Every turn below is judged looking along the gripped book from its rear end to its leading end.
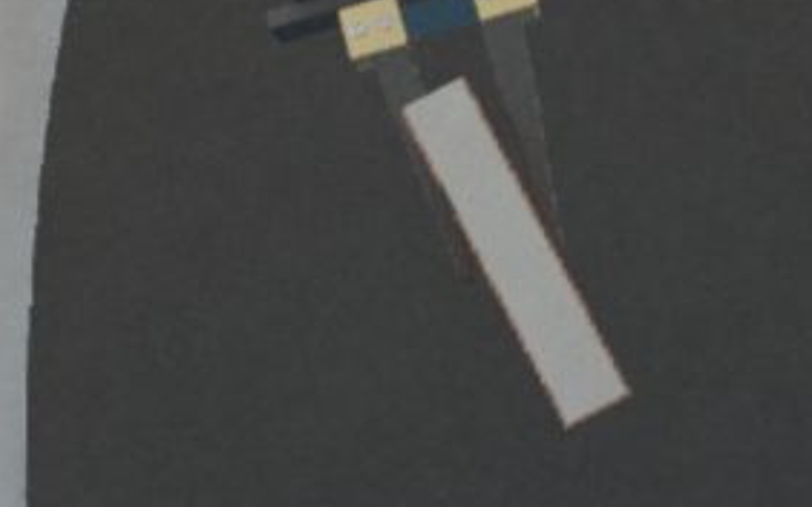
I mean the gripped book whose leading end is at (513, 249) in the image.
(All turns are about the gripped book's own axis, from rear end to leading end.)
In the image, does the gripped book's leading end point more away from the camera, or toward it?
toward

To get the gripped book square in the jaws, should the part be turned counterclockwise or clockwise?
counterclockwise
